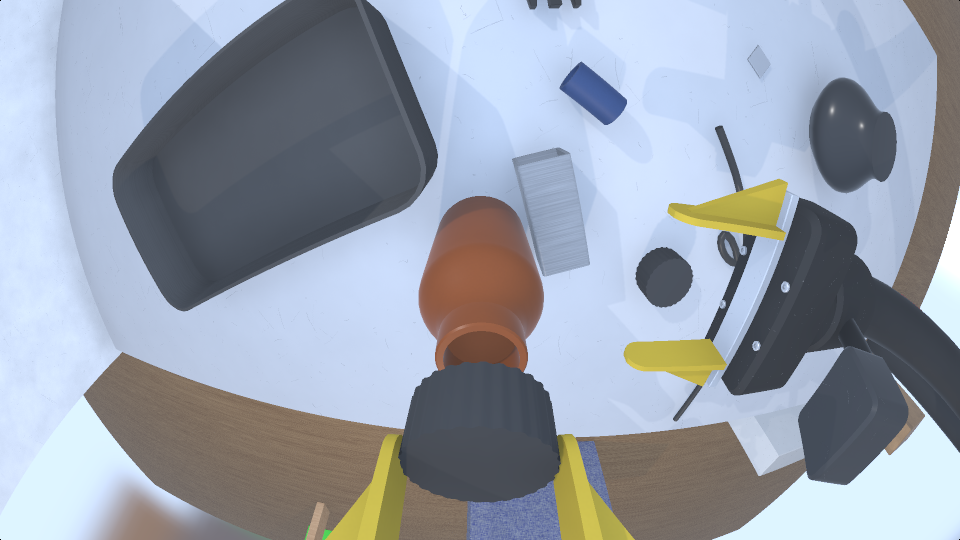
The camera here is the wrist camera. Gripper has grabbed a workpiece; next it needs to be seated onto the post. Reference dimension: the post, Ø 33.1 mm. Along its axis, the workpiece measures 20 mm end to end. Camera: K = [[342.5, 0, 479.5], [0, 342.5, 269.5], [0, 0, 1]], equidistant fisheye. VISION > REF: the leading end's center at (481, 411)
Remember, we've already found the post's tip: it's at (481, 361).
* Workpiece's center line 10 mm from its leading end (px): (480, 440)
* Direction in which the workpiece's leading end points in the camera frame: [0.03, -0.46, 0.89]
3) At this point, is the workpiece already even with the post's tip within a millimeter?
No
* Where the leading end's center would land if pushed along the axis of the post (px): (481, 351)
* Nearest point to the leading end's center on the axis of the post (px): (481, 421)
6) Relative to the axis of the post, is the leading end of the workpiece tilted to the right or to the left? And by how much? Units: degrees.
2° right
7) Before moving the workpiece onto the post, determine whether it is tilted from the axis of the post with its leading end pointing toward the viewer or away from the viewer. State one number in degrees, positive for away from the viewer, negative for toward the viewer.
-1
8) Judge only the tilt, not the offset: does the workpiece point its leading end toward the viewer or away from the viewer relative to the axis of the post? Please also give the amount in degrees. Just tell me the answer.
1° toward
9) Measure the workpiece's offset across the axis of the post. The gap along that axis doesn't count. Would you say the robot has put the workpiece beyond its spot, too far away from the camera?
No
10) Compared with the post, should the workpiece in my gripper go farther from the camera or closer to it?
It should go farther from the camera.
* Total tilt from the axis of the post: 2°
